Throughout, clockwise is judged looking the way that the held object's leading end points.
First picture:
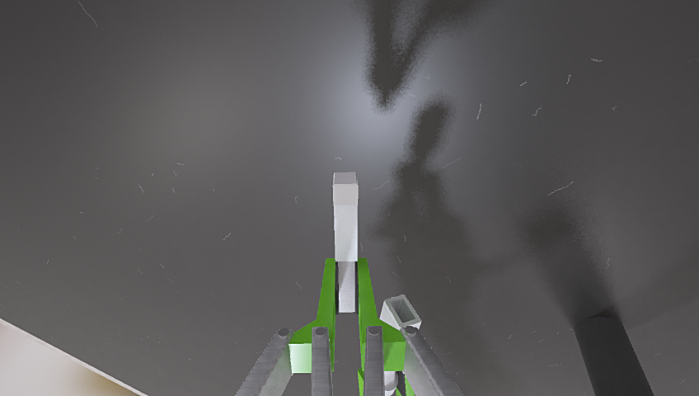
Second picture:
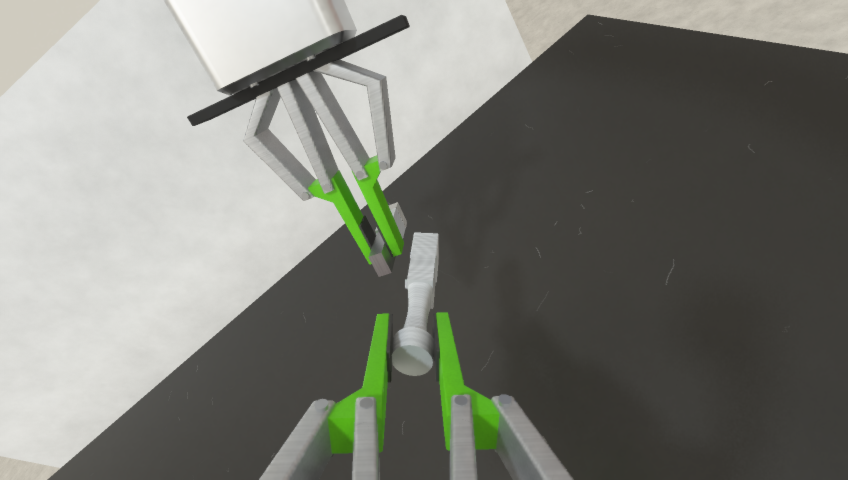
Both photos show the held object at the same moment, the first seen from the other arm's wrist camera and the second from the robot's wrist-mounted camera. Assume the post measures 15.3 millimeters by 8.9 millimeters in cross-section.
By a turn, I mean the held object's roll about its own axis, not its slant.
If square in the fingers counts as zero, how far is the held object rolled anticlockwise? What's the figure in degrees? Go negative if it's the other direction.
1.5
